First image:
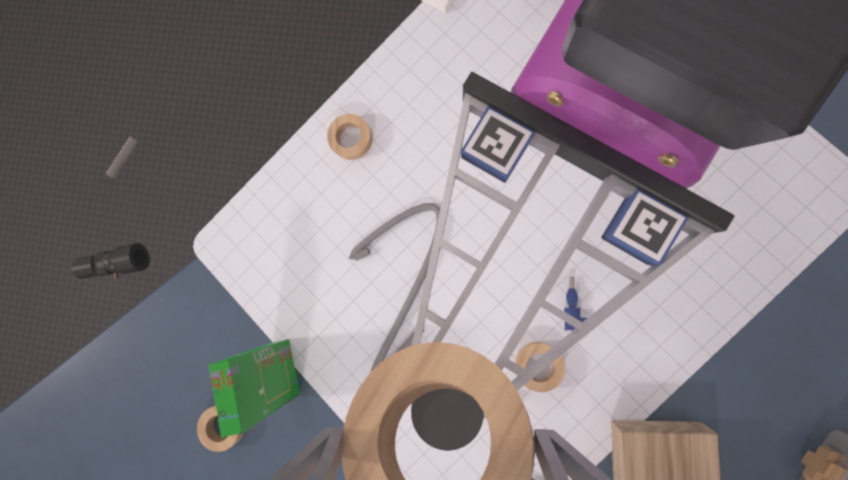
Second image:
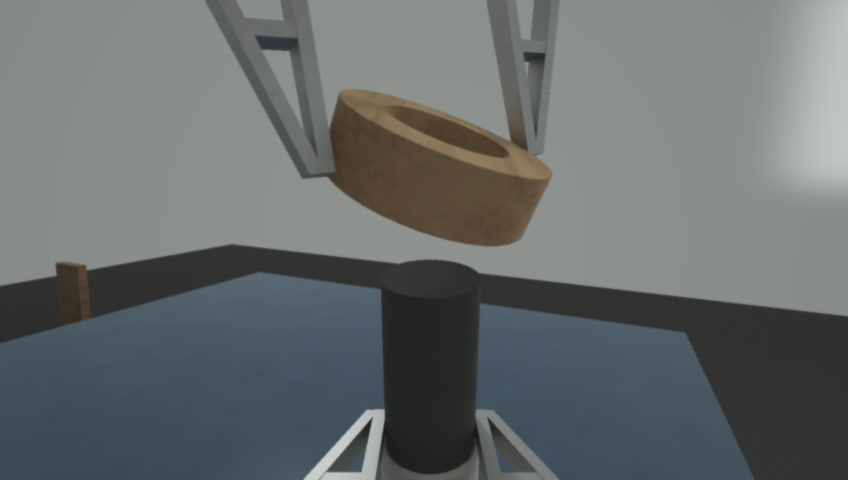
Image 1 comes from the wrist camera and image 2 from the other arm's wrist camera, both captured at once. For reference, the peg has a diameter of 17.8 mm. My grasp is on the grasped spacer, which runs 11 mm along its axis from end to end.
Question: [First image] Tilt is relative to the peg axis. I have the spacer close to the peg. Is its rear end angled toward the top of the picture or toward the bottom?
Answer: Top
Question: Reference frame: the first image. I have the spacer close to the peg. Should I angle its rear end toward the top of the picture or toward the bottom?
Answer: Bottom
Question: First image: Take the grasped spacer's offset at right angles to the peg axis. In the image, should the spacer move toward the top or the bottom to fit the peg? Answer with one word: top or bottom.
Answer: top
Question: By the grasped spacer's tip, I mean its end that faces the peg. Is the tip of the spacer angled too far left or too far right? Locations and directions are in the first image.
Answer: Too far right
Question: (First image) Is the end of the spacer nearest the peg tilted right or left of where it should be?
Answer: right
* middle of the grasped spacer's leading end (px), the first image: [445, 442]
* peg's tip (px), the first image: [447, 411]
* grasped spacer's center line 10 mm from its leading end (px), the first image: [434, 439]
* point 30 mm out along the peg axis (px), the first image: [452, 443]
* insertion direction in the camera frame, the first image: [0.02, 0.18, 0.98]
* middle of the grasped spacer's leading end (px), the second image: [424, 192]
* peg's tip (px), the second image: [430, 276]
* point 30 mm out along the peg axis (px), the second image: [431, 99]
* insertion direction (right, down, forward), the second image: [0.00, 0.95, 0.30]
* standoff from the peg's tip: 14.5 mm
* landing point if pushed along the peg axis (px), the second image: [424, 269]
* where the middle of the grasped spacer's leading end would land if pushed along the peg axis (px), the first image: [443, 427]
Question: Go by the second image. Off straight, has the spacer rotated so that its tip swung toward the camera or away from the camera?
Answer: Away from the camera
